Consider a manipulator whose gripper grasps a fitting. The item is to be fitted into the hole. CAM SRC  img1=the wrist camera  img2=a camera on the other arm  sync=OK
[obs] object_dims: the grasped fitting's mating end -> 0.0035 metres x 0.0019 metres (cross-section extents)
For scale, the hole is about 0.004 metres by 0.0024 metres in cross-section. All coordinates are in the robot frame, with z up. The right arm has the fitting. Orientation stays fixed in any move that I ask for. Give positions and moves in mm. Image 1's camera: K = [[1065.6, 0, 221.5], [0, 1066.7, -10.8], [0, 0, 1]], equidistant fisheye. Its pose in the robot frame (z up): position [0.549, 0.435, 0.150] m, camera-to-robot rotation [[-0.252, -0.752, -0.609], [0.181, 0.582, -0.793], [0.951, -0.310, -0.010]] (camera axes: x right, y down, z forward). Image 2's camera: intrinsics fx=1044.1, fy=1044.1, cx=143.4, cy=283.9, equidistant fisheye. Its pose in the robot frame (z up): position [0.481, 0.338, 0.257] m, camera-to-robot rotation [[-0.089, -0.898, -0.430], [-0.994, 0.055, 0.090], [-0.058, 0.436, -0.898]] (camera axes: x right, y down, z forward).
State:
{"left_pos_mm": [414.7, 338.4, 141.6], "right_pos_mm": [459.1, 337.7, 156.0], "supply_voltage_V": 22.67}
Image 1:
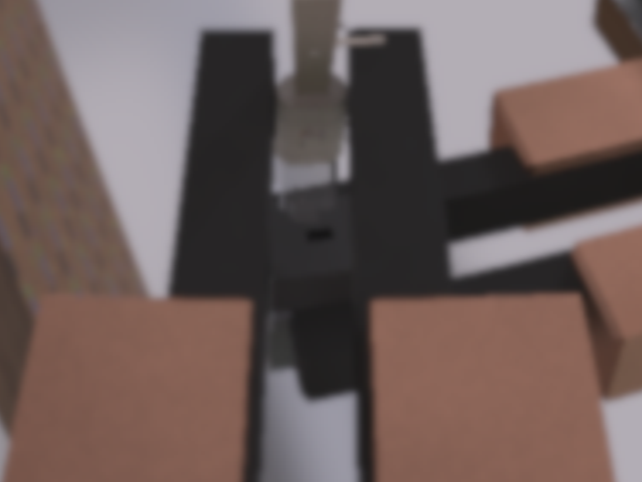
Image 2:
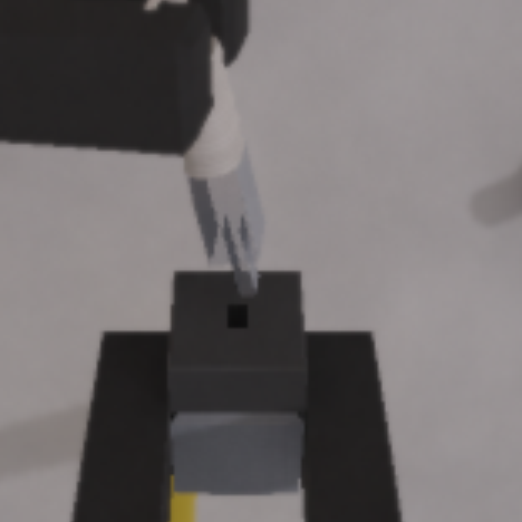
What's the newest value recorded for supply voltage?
22.67 V
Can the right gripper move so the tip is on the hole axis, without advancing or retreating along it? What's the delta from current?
[-0.4, 1.5, 2.0]
